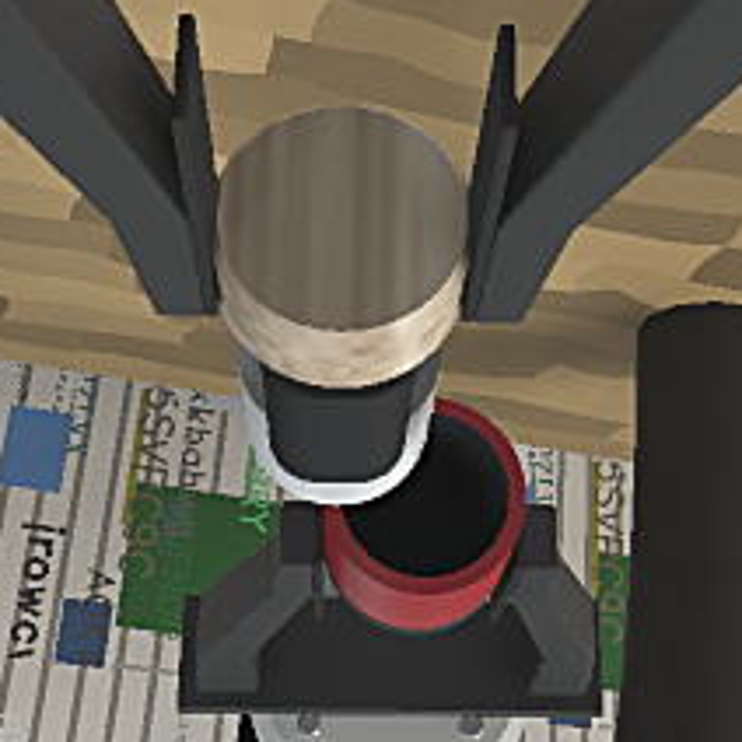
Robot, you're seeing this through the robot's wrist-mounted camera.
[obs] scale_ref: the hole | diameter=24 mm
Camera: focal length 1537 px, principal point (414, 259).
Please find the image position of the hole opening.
(425, 492)
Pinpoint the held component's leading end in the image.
(337, 419)
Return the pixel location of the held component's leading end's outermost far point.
(348, 339)
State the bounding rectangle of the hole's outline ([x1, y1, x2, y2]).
[340, 412, 509, 577]
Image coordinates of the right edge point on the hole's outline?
(509, 502)
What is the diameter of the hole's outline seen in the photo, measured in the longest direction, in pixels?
170
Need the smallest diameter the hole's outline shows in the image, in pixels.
164
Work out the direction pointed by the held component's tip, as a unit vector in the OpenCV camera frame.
[-0.05, 0.41, 0.91]
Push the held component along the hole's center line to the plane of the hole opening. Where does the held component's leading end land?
(336, 458)
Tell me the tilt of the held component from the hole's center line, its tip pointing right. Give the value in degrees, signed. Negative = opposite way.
0.0
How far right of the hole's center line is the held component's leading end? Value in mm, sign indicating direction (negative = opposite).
-13
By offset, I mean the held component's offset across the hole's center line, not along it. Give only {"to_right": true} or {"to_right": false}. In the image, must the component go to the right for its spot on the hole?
{"to_right": true}
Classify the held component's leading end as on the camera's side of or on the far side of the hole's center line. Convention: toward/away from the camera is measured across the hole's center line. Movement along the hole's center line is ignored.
far side
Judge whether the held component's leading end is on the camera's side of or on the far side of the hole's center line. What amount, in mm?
3 mm to the far side
